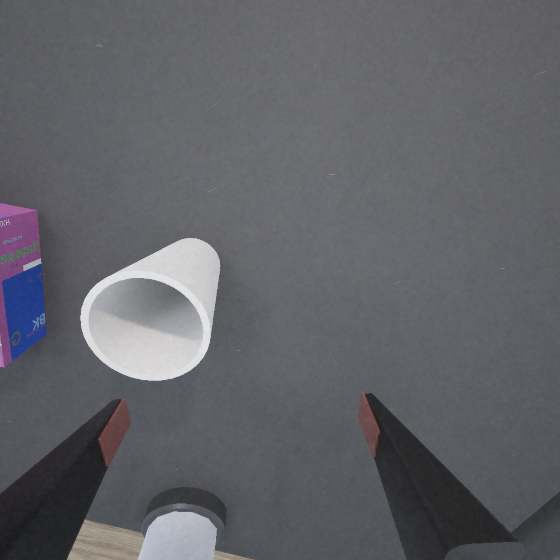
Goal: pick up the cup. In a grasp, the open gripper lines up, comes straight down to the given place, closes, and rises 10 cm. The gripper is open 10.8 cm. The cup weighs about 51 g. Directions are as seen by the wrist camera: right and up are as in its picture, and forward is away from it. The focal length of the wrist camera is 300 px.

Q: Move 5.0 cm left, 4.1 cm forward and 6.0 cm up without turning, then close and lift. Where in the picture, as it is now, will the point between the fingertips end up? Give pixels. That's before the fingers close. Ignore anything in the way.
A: (170, 279)

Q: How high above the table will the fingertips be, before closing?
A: 5.4 cm

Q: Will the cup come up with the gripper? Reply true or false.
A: true

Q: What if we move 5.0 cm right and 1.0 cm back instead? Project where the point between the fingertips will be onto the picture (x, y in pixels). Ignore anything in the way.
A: (357, 417)

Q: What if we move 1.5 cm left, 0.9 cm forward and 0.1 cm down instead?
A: (218, 401)

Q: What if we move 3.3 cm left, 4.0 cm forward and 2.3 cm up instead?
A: (198, 341)

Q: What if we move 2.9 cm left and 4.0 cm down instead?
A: (184, 492)
